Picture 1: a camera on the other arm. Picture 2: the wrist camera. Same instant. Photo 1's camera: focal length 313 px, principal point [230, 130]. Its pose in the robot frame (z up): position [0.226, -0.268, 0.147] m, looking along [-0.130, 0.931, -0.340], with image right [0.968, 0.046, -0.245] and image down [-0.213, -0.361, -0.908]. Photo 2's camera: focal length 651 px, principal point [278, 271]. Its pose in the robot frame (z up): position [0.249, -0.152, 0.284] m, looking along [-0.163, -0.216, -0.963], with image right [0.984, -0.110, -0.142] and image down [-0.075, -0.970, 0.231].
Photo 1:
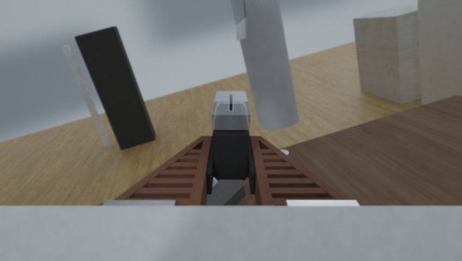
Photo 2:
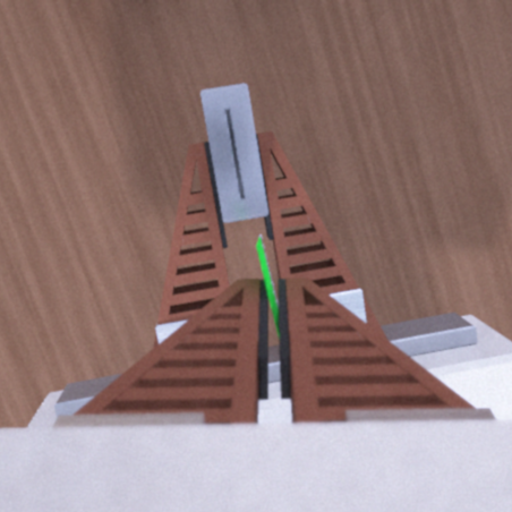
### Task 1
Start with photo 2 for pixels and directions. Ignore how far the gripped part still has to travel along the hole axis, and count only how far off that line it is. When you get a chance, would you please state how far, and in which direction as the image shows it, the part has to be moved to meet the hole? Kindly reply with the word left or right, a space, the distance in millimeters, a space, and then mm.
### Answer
left 7.3 mm
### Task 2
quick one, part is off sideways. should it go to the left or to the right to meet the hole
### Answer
to the left
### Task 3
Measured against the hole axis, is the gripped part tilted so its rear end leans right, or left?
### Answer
Left
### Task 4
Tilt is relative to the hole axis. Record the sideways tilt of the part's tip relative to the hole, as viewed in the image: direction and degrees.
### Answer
Right, 5°
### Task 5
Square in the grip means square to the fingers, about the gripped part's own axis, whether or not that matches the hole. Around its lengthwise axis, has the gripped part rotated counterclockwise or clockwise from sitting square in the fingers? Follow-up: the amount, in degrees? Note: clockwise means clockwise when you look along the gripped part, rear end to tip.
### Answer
Counterclockwise, 13°
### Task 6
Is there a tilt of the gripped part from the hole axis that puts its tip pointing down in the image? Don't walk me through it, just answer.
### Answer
Yes
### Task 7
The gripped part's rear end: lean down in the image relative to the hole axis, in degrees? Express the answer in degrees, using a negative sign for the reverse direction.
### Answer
-4
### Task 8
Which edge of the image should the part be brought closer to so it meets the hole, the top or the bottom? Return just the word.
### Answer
top
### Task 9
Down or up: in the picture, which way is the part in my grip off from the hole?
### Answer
down
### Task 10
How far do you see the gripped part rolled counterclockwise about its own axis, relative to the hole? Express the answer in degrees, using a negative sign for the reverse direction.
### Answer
+4
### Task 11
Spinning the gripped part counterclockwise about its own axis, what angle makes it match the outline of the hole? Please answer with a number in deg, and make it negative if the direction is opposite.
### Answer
-4
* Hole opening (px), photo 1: [230, 101]
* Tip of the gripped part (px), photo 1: [241, 39]
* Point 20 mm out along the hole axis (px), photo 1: [230, 44]
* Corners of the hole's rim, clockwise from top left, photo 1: [229, 94], [232, 94], [232, 110], [229, 110]
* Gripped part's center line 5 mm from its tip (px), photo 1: [240, 18]
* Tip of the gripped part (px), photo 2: [271, 281]
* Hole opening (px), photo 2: [235, 154]
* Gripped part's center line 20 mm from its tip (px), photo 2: [271, 294]
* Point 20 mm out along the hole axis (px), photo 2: [238, 154]
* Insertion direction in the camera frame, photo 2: [-0.10, -0.18, 0.98]
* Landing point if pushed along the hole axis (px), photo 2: [263, 264]
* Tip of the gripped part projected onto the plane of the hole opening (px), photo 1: [240, 128]
